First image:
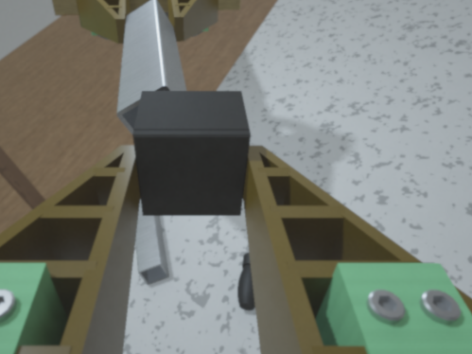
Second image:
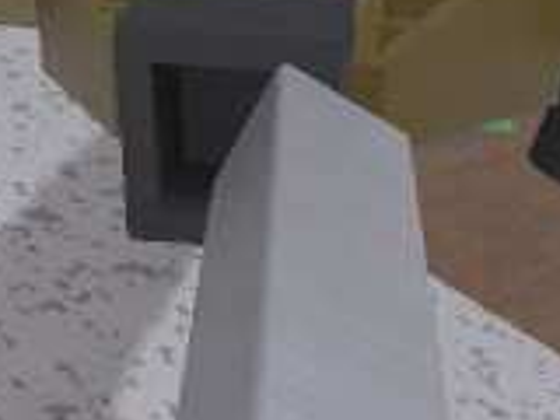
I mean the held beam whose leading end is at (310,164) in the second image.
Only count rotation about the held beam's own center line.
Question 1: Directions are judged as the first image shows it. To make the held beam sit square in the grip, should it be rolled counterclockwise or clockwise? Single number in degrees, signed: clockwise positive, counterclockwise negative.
29
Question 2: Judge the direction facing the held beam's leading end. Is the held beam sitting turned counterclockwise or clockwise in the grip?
Counterclockwise
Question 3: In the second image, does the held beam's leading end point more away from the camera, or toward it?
Away
